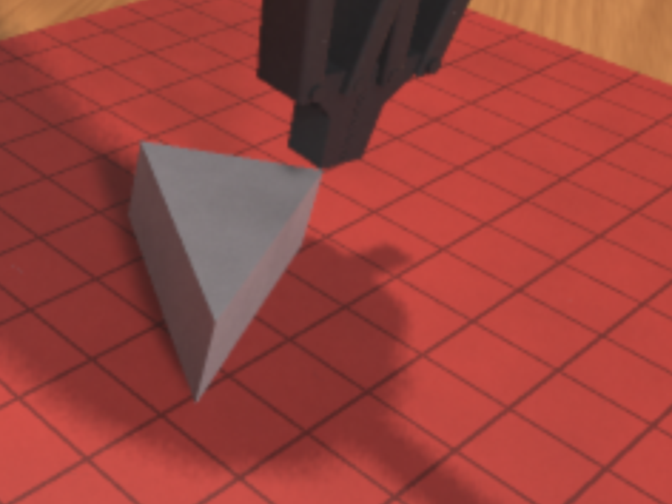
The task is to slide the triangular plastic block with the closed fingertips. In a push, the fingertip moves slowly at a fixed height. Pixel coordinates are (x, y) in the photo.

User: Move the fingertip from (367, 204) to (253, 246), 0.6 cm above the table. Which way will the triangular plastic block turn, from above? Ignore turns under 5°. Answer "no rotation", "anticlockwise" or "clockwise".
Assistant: no rotation
